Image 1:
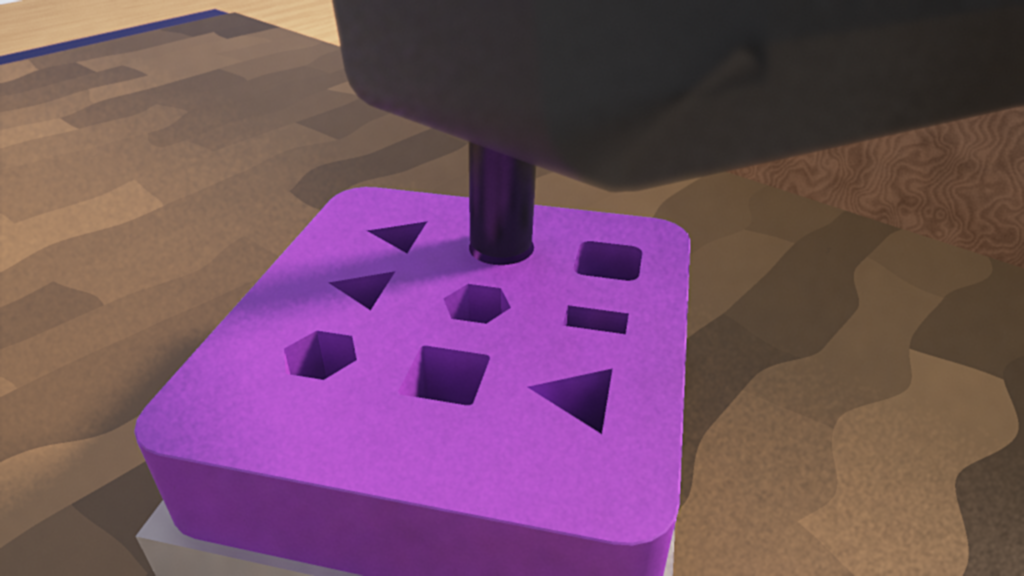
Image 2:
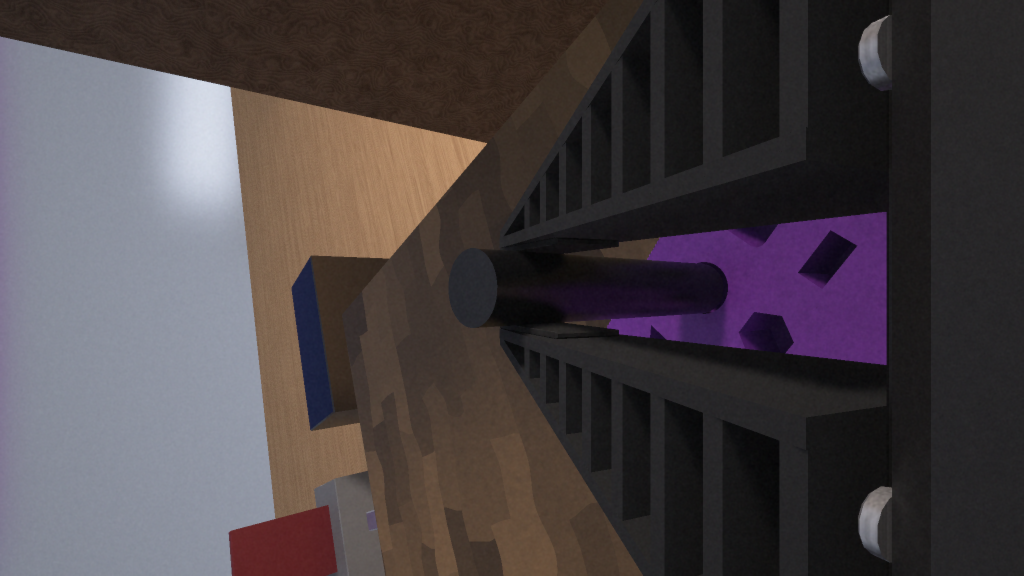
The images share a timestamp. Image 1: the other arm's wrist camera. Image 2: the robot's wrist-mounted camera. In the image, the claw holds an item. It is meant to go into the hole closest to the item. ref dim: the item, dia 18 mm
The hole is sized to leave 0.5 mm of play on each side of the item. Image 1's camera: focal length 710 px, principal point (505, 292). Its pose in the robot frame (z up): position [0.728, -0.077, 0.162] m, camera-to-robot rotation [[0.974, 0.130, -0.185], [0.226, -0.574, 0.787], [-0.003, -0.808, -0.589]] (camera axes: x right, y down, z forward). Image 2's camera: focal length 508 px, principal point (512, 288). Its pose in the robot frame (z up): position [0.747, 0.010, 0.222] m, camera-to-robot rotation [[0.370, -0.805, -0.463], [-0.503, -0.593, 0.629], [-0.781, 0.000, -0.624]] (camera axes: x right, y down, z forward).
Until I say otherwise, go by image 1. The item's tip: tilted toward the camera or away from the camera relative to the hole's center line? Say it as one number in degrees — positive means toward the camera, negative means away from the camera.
-3.1

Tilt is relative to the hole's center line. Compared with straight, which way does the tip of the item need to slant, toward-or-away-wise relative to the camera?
Toward the camera
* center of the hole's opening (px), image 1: (501, 247)
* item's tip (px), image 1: (500, 238)
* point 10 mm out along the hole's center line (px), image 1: (501, 216)
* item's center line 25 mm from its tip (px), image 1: (502, 160)
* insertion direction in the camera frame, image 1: [0.00, 0.81, 0.59]
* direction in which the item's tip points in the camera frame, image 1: [-0.02, 0.78, 0.63]
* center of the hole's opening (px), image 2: (703, 287)
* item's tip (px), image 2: (699, 288)
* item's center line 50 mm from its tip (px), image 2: (614, 288)
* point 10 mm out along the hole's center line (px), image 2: (687, 287)
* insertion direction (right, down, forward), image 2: [0.78, 0.00, 0.62]
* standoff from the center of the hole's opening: 3 mm
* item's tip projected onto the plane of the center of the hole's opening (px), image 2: (703, 288)
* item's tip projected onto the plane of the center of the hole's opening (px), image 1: (501, 247)
